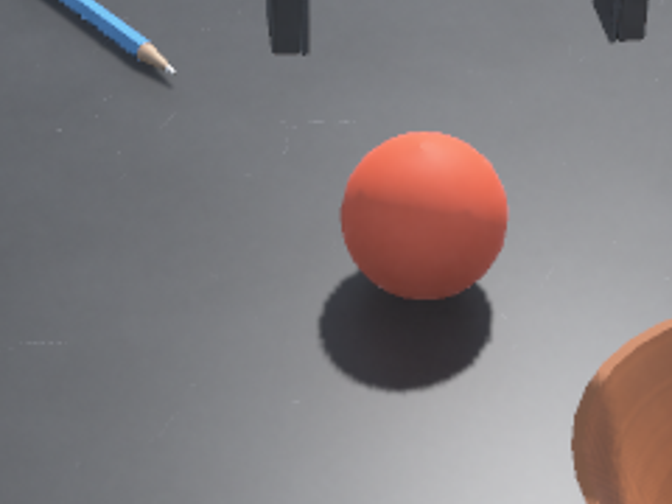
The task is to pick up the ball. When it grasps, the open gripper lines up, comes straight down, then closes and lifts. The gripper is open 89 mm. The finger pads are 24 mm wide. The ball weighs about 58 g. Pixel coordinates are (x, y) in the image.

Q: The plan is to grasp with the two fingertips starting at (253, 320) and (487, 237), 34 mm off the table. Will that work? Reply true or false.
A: false
